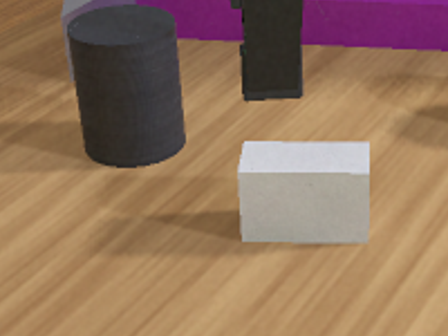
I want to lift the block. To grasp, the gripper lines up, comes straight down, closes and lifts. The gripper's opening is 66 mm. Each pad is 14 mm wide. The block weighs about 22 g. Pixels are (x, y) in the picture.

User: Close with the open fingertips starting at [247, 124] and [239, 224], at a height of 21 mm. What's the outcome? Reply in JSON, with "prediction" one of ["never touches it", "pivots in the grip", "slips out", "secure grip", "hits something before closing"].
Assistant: {"prediction": "secure grip"}
